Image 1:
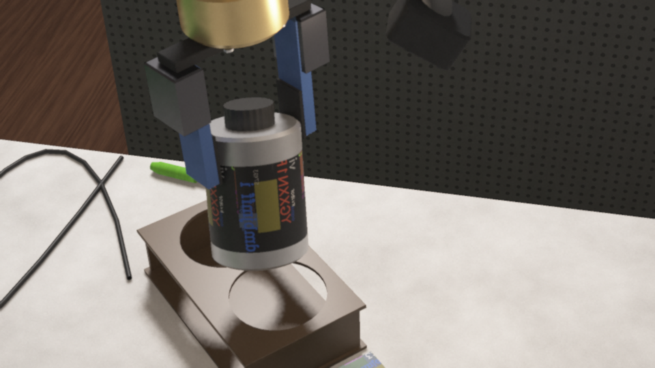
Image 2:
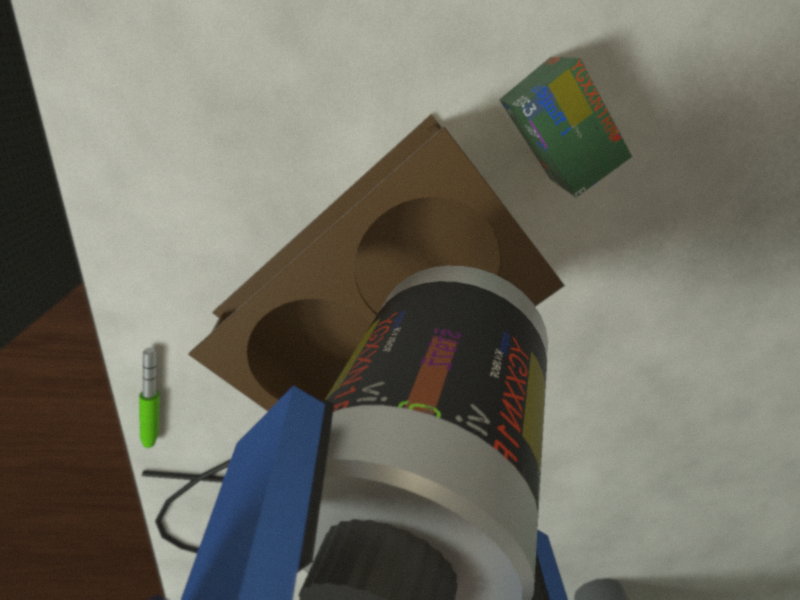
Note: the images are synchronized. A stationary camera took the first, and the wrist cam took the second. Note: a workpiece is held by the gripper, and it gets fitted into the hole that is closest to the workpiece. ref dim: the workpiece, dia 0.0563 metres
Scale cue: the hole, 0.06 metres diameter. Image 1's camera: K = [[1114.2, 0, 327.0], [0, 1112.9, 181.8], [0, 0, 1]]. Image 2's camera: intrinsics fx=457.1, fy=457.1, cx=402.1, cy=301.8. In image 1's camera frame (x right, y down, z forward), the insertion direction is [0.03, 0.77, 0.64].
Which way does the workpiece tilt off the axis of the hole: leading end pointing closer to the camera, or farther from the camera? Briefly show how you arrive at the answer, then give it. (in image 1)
Leading end at (260, 253)
50 mm back along its center line: (253, 171)
If it were straight, that would be at (254, 187)
The difference has a component of 20.6 px farther from the camera
At about 1.14 px/mm, that's 20.6 / 1.14 = 18.1 mm
Its rear end leans asin(18.1 / 50) = 21° that way, so its leading end points closer to the camera
=> Closer
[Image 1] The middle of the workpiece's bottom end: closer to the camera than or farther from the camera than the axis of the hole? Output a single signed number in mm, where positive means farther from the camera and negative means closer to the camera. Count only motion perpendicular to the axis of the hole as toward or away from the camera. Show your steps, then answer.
Image 1: leading end at (260, 253), hole at (277, 293)
Image 2: leading end at (461, 336), hole at (428, 269)
Let g be the gap along the axis, d the offset away from image 1's camera, and s the offset to the right in image 1
s ≈ -8.1 mm
In image 1 it looks 24.3 mm out along the axis: 0.7 g + 0.71 d + 0.01 s = 24.3
In image 2 it looks 4.4 mm across the axis (right is positive): -1.0 d + 0.05 s = 4.4
Solving: g = 39.7 mm, d = -4.8 mm
=> -4.8
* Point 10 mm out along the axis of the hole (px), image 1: (276, 281)
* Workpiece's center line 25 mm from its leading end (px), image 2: (445, 386)
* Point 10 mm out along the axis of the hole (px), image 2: (431, 280)
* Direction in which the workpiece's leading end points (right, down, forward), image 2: [0.29, -0.53, 0.80]
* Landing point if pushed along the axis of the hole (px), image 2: (443, 284)
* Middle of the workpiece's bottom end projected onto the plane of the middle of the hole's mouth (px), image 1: (265, 300)
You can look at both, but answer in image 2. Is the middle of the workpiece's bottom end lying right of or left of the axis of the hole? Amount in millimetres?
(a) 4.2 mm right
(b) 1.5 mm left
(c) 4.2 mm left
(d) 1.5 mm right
a
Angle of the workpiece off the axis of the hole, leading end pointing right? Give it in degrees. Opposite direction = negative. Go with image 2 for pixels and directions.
21
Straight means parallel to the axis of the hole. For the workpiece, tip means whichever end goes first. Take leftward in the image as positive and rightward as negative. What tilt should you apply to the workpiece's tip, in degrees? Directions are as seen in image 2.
21°
